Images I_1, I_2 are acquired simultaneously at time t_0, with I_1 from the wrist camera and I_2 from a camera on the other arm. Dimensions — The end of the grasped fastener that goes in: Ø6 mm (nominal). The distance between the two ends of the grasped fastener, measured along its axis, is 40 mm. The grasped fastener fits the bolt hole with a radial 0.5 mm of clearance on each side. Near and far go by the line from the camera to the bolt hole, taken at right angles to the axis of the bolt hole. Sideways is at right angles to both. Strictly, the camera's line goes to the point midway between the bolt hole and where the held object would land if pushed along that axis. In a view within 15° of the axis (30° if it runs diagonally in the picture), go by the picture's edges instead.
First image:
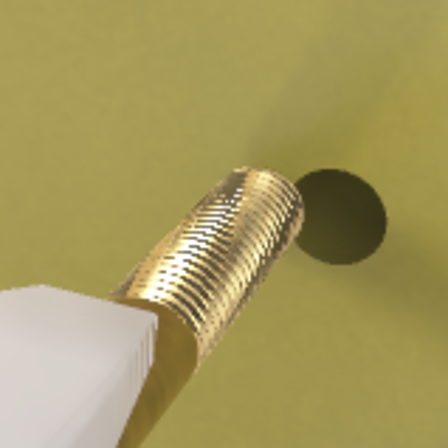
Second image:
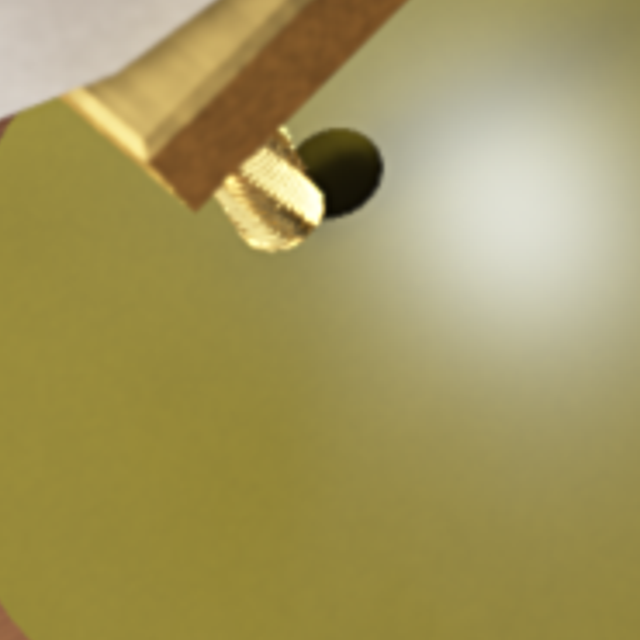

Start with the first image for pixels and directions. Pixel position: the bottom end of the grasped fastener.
(261, 206)
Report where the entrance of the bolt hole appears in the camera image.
(335, 217)
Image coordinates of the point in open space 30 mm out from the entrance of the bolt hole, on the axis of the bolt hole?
(150, 409)
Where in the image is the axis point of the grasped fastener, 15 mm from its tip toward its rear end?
(179, 302)
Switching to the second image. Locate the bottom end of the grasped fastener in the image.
(278, 211)
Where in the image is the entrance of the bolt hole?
(333, 173)
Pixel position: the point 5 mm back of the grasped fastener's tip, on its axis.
(260, 181)
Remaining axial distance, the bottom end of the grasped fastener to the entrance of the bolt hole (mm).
1.3 mm
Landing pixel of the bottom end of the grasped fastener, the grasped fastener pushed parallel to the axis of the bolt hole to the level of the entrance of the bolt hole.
(284, 219)
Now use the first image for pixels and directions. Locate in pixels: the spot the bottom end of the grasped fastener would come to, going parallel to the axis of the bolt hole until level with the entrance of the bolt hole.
(267, 200)
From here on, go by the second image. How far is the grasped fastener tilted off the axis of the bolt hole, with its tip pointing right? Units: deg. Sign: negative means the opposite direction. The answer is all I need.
-3
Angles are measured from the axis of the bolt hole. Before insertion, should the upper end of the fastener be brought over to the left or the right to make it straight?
left
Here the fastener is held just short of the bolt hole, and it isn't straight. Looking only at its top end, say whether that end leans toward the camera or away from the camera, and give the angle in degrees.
Toward the camera, 3°
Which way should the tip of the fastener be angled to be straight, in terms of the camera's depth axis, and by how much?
Toward the camera, 3°
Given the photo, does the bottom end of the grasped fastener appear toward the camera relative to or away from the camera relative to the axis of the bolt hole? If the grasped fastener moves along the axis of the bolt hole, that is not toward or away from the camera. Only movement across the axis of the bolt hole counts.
Toward
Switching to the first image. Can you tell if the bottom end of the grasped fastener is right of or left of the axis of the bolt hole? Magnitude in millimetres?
Left, 4.4 mm
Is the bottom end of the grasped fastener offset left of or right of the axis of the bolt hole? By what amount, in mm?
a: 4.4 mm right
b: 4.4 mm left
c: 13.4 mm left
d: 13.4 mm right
b
